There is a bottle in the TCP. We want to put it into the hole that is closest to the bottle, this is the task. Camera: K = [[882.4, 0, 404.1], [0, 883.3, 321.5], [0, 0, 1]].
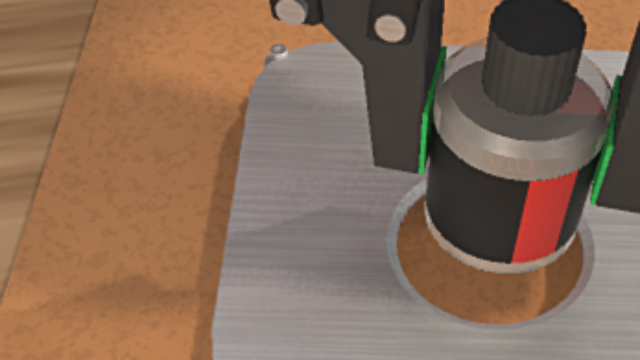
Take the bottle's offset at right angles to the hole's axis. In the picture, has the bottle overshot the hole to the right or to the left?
It has overshot to the right.
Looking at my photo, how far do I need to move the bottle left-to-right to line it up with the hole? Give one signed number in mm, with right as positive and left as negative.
-0.9 mm
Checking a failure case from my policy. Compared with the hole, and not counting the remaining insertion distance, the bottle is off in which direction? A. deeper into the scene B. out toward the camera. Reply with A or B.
A
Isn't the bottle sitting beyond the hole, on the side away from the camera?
Yes
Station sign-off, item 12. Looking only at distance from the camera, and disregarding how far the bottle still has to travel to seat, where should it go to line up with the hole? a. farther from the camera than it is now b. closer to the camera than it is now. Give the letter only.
b
